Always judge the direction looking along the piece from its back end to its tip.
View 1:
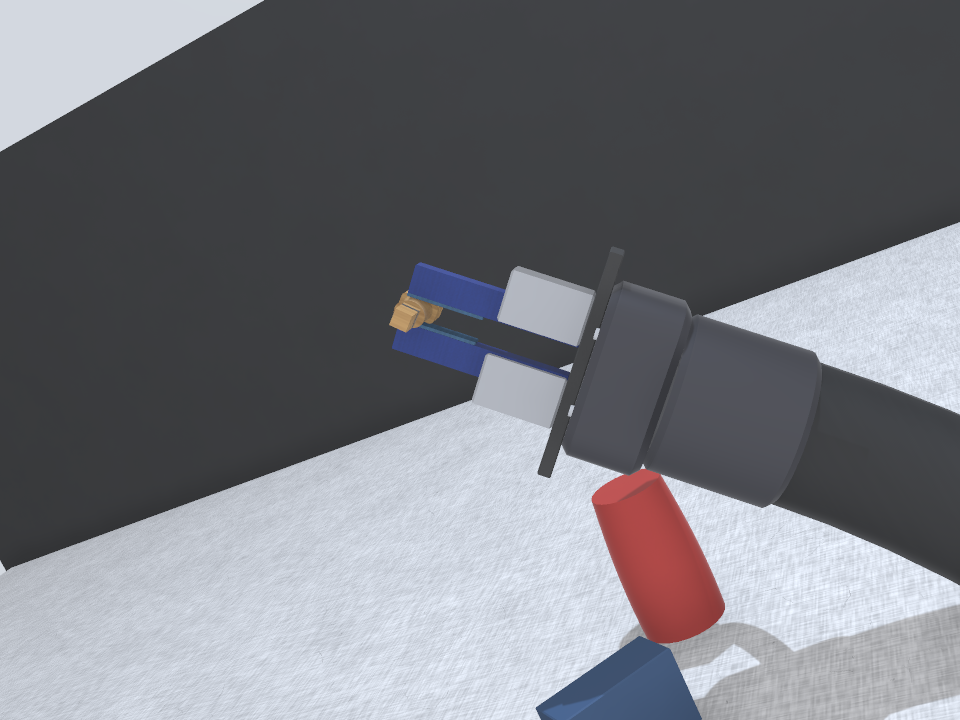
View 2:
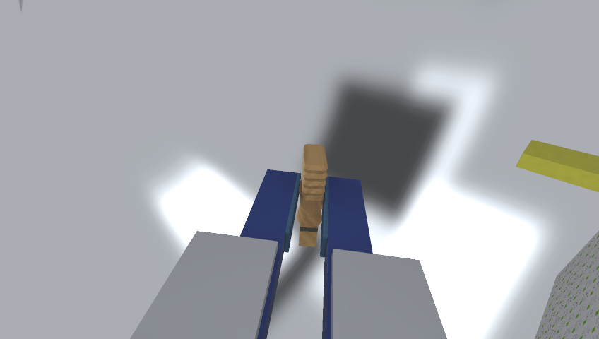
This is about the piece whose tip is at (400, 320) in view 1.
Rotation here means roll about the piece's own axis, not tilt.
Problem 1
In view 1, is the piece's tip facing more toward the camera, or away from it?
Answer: toward
